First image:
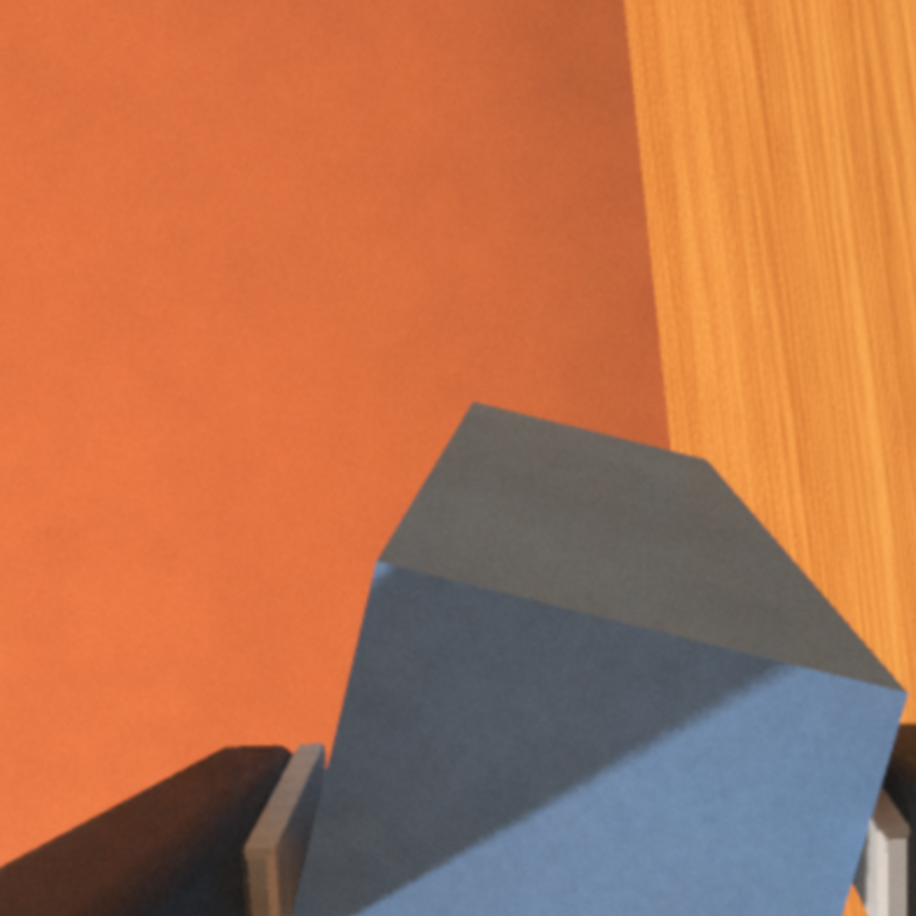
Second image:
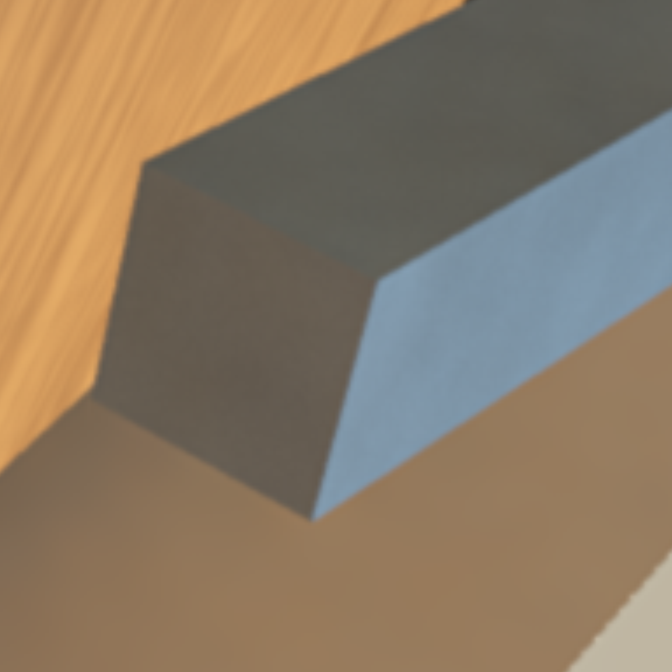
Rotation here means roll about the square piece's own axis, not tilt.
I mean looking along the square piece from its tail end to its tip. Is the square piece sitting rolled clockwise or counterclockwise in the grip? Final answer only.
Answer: Clockwise

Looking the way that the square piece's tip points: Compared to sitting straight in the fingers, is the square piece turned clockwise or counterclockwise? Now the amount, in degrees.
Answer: Clockwise, 16.5 degrees

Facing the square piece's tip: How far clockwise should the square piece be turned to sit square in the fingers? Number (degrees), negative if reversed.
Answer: 16.5

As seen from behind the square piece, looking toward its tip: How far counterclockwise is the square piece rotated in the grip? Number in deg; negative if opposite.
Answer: -16.5

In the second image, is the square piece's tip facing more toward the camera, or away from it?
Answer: Toward
